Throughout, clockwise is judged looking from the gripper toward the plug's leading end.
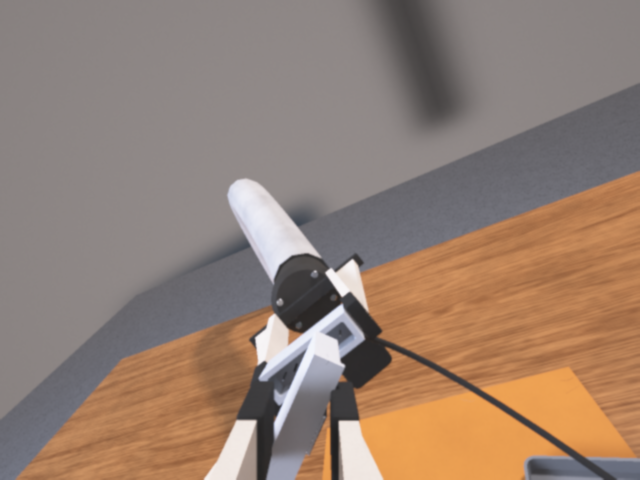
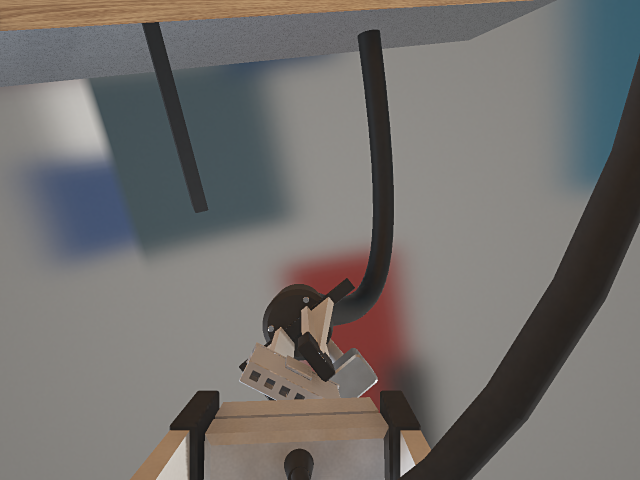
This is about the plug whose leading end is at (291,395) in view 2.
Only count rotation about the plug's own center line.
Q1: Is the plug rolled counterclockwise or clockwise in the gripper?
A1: Clockwise
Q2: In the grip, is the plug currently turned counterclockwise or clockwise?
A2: Clockwise
